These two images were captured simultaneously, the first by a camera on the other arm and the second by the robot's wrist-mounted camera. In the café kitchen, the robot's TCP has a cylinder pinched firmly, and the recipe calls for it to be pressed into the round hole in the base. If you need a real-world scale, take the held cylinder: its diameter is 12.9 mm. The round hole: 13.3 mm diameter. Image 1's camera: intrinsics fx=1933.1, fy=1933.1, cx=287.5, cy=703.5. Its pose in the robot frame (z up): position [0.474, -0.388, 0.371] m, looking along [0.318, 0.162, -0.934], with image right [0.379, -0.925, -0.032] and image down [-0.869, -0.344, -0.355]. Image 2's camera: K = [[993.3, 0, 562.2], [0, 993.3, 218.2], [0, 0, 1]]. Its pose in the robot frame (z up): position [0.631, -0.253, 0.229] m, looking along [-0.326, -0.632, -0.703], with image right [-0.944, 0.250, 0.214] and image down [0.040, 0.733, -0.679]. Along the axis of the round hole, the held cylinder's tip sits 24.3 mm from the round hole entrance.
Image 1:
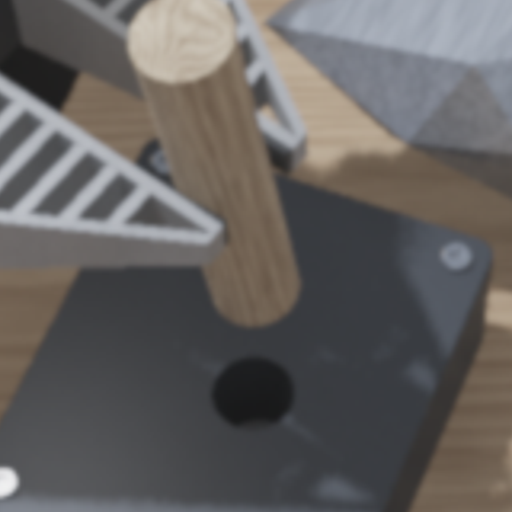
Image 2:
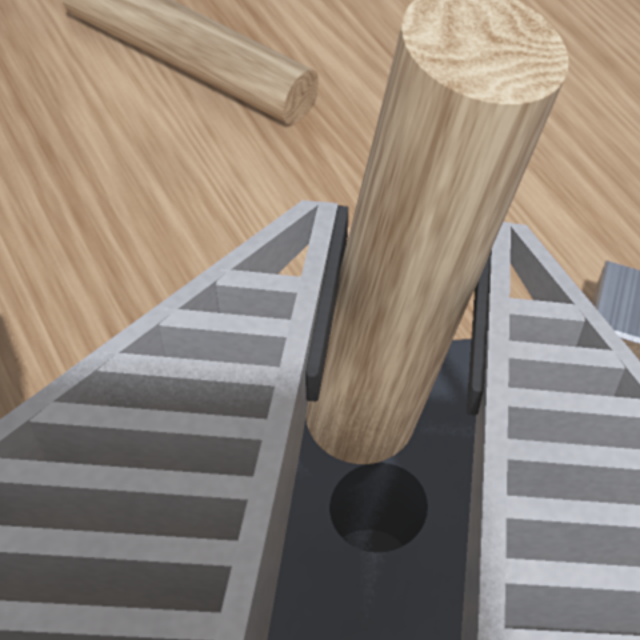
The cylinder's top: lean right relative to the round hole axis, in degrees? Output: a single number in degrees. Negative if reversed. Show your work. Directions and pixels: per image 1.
Leading end at (255, 287)
50 mm back along its center line: (194, 79)
If it were straight, that would be at (236, 61)
The difference has a component of 43.4 px left
At about 8.11 px/mm, that's 43.4 / 8.11 = 5.4 mm
Its top leans asin(5.4 / 50) = 6° that way, so its leading end points right
Answer: -6

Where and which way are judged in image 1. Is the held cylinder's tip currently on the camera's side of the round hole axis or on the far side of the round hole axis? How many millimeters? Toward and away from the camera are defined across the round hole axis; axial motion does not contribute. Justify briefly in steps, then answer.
Image 1: leading end at (255, 287), round hole at (253, 393)
Image 2: leading end at (361, 413), round hole at (379, 506)
Let g be the gap along the axis, d the offset away from image 1's camera, and s the offset to the right in image 1
s ≈ 1.8 mm
In image 1 it looks 15.3 mm out along the axis: 0.5 g + 0.87 d - 0.01 s = 15.3
In image 2 it looks 10.1 mm out along the axis: 0.46 g - 0.62 d + 0.64 s = 10.1
Solving: g = 24.3 mm, d = 3.6 mm
Answer: Far side, 3.6 mm

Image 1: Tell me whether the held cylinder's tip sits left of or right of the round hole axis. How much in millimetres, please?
Right, 1.8 mm

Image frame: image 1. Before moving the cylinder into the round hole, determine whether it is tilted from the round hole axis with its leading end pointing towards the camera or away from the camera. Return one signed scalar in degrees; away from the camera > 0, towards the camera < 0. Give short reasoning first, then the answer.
Leading end at (255, 287)
50 mm back along its center line: (194, 79)
If it were straight, that would be at (236, 61)
The difference has a component of 11.7 px towards the camera
At about 6.62 px/mm, that's 11.7 / 6.62 = 1.8 mm
Its top leans asin(1.8 / 50) = 2° that way, so its leading end points away from the camera
Answer: +2

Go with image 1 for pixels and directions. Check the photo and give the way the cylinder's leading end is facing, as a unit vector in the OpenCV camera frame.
[0.14, 0.31, 0.94]

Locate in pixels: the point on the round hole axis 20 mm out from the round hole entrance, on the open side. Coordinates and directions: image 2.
(393, 428)

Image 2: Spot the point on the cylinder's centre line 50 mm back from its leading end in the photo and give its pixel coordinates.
(461, 119)

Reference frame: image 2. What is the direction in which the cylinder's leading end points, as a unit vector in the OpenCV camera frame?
[-0.31, 0.62, 0.72]

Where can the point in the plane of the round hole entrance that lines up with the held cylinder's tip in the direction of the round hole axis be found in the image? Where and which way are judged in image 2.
(348, 510)

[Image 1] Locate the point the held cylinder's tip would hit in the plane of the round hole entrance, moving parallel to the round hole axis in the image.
(262, 372)

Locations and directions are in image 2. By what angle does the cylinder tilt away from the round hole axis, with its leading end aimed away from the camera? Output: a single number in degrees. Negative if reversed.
+3

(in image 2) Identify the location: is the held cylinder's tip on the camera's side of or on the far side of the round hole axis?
Camera's side

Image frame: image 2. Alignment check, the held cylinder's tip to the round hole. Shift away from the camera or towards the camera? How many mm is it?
Away, 1.1 mm
